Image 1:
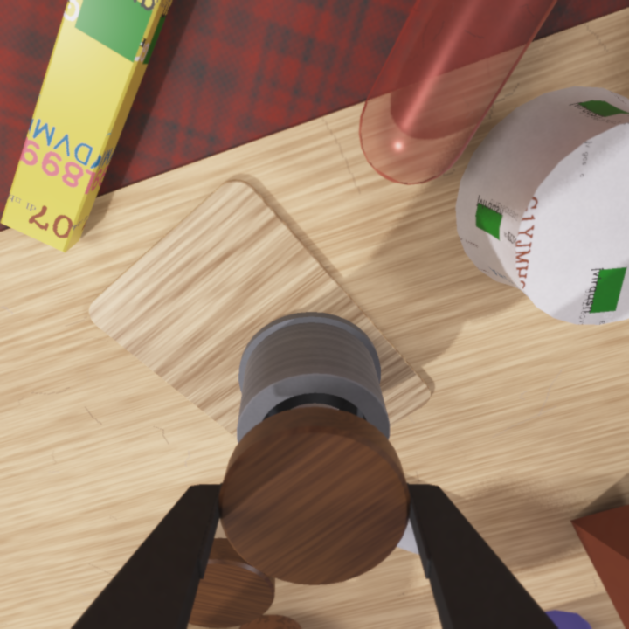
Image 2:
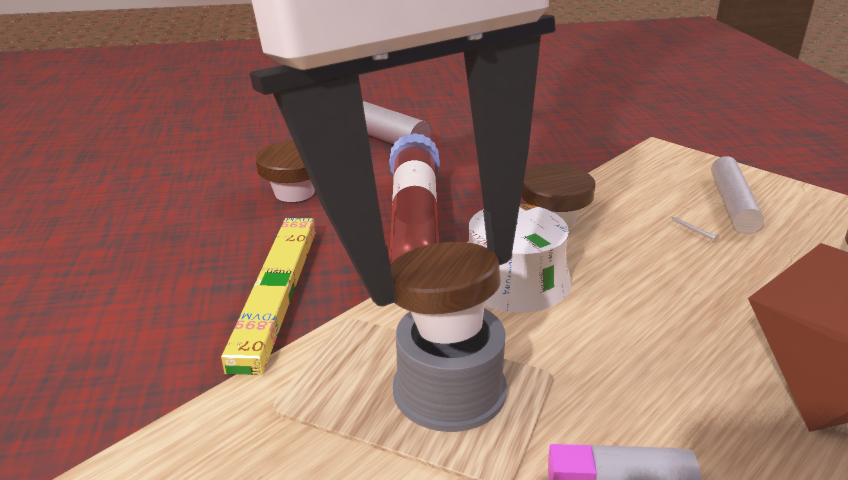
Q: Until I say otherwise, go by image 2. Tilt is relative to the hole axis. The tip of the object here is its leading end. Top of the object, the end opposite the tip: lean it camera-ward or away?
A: Camera-ward

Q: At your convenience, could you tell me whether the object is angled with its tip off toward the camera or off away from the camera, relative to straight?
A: Toward

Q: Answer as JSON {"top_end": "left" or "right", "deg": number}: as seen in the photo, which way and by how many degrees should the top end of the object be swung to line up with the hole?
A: {"top_end": "right", "deg": 8}

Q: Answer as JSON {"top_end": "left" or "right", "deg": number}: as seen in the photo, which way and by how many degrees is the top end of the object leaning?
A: {"top_end": "left", "deg": 8}
